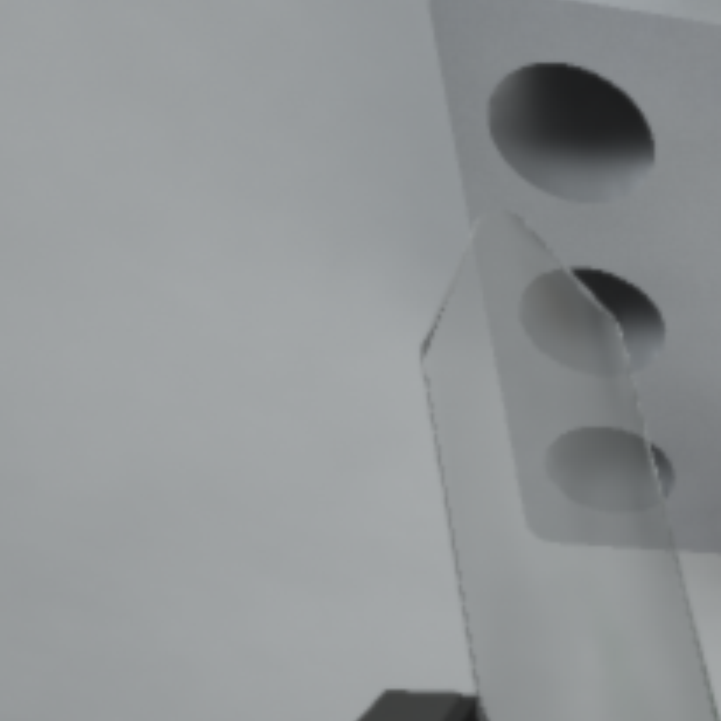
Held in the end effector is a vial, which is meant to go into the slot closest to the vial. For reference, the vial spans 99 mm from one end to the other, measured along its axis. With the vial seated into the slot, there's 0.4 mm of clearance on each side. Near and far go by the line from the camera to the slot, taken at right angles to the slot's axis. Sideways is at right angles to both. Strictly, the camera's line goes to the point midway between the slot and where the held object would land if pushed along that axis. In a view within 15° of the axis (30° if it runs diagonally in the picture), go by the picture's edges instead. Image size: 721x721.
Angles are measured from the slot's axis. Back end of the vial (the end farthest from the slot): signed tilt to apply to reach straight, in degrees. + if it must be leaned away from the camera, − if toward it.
-5°
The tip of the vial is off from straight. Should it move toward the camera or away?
away
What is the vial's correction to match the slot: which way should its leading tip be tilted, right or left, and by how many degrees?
Right, 29 degrees
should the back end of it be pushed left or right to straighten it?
left
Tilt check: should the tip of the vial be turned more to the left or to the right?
right
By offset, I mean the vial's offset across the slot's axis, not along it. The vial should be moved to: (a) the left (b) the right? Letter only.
b
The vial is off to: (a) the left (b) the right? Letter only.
a
